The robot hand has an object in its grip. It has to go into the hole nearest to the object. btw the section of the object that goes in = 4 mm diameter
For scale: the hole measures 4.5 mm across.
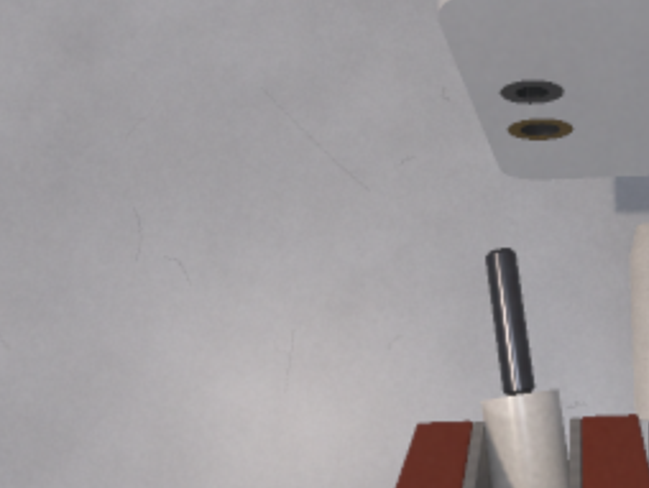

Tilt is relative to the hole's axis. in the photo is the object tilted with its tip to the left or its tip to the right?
left
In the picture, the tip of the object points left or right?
left
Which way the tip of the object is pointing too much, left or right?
It points too much to the left.
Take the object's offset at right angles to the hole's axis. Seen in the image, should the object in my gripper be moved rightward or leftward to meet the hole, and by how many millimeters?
Rightward, 4 mm
